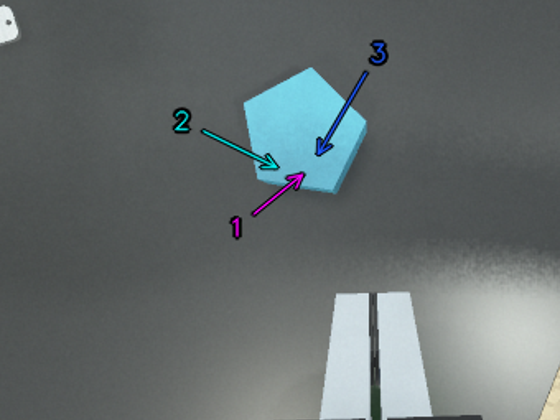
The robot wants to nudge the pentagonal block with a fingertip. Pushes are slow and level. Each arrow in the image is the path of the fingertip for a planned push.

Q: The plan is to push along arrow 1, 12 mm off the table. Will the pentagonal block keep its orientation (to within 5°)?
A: No.
